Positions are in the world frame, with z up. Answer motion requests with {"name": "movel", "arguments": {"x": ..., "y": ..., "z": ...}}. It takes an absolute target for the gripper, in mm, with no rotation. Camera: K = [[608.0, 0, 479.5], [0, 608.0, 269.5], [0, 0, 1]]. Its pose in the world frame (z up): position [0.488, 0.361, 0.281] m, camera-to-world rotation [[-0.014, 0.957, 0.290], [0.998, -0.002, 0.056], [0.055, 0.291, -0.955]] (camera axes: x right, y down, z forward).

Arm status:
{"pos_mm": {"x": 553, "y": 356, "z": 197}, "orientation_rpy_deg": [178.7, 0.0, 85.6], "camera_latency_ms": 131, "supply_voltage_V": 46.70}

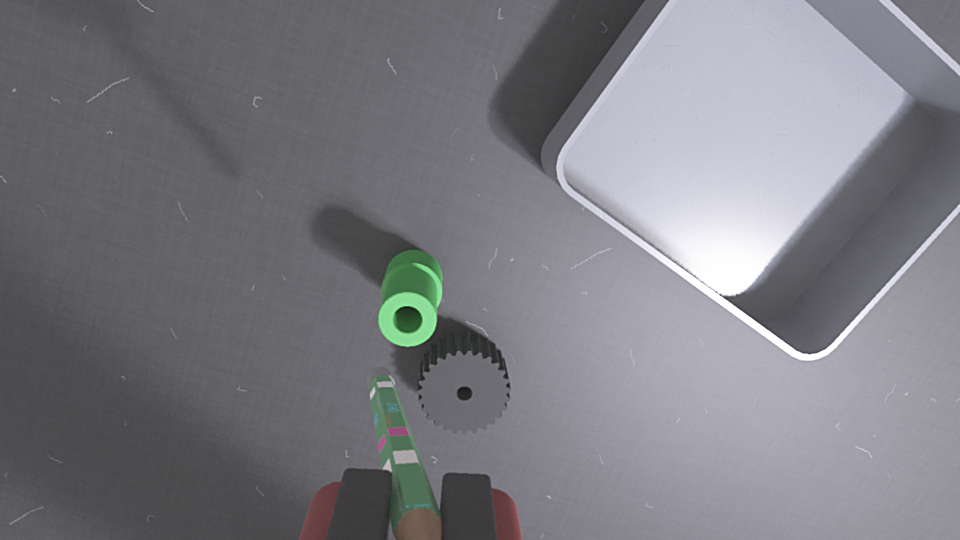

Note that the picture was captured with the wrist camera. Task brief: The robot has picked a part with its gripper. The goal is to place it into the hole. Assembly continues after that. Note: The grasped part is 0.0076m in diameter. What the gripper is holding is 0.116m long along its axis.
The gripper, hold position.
{"name": "movel", "arguments": {"x": 553, "y": 356, "z": 197}}
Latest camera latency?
131 ms
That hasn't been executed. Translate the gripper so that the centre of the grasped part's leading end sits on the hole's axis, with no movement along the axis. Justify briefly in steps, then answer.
Now at {"x": 553, "y": 356, "z": 197}
Move by {"x": 3, "y": 5, "z": 0}
x: 553 + 3 = 556
y: 356 + 5 = 361
z: 197 + 0 = 197
Answer: {"name": "movel", "arguments": {"x": 556, "y": 361, "z": 197}}
